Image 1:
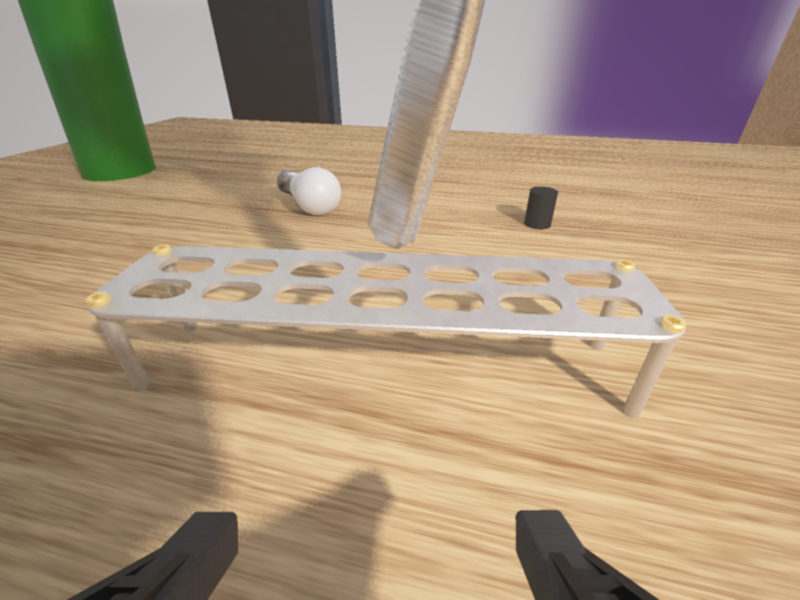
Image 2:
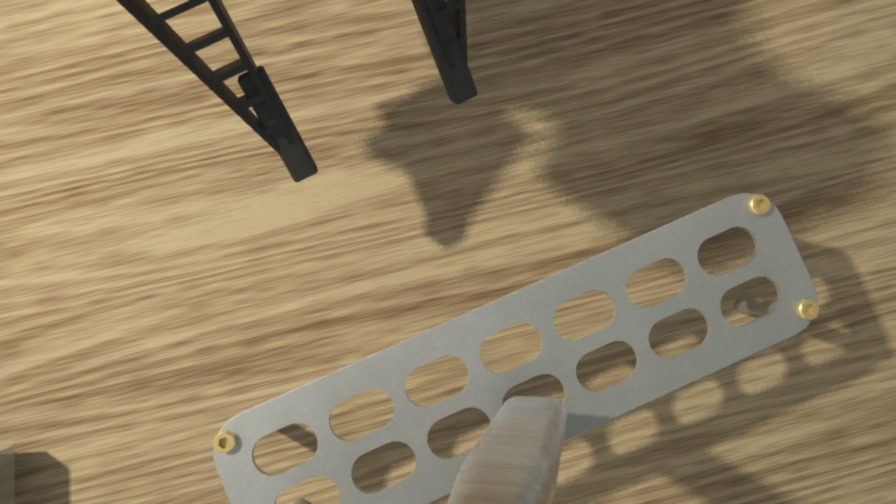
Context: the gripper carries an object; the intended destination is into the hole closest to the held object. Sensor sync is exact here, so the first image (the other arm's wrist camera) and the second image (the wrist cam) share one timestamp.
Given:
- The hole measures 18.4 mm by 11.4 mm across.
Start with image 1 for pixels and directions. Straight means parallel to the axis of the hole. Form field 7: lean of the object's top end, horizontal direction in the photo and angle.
Right, 13°
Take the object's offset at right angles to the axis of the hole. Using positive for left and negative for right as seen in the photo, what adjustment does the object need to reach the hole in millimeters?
+2.1 mm
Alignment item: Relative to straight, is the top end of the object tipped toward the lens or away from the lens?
The top end is tipped 7° toward the lens.
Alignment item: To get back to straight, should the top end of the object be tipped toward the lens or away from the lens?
The top end should be tipped 7° away from the lens.
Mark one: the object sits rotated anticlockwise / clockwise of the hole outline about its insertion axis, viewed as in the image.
clockwise
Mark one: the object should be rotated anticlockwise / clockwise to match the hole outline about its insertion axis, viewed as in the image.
anticlockwise
